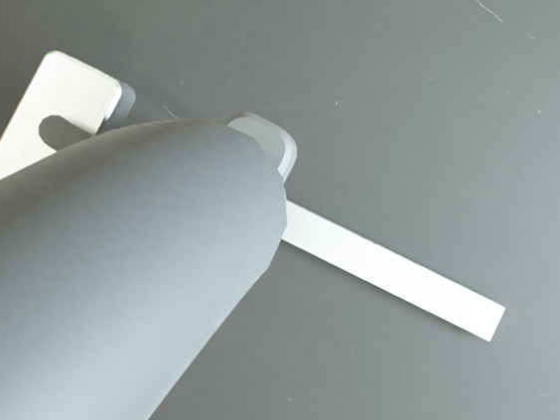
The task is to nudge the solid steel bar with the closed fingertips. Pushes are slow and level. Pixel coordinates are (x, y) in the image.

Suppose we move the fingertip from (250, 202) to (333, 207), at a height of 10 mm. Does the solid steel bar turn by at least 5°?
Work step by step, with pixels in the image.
In the image, it goes mostly right.
The center of mass is at (386, 269).
The push's line passes above the center of mass.
Pushing right, above the center of mass, turns it clockwise.
Answer: Yes.
